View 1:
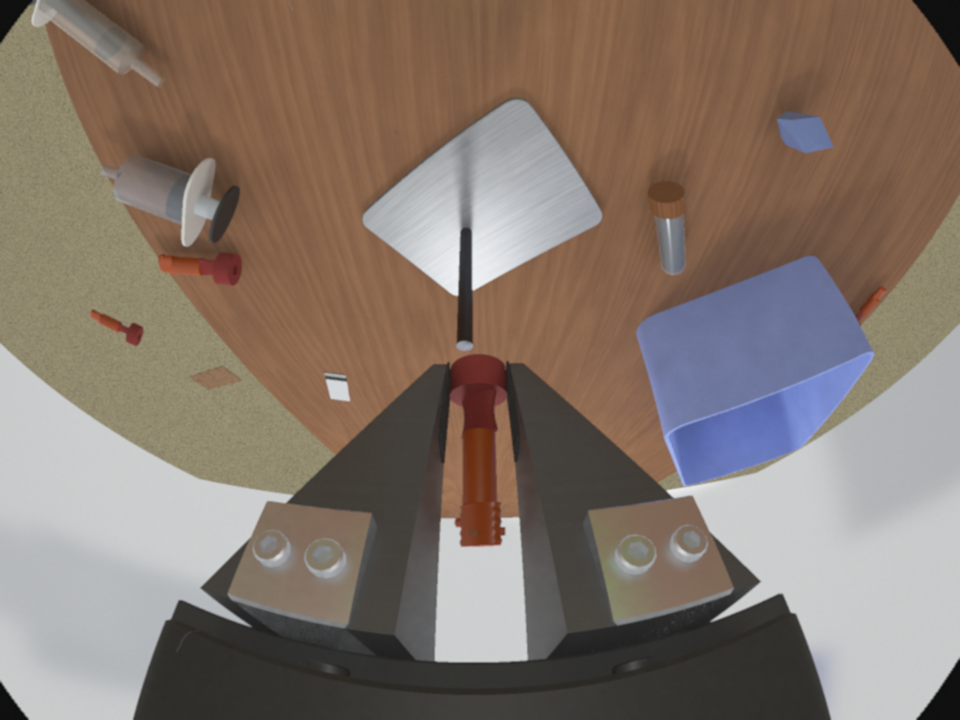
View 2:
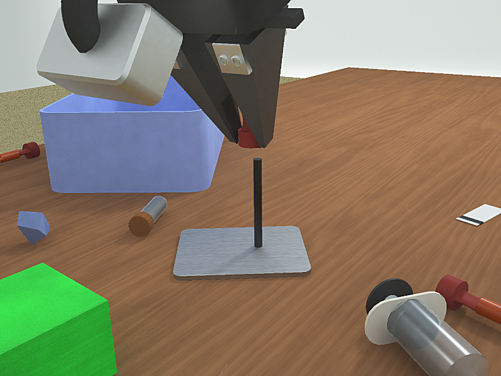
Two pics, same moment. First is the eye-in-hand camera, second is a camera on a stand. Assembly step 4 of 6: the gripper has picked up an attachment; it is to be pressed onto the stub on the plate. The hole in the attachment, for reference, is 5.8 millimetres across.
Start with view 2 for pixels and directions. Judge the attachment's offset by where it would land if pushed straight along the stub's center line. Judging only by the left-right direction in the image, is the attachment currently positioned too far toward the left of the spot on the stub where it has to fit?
Yes
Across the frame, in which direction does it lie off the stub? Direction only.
left
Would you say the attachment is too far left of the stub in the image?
Yes
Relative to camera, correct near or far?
Near
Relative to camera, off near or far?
Far
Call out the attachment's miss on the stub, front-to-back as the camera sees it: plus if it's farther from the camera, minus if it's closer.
+2.5 mm
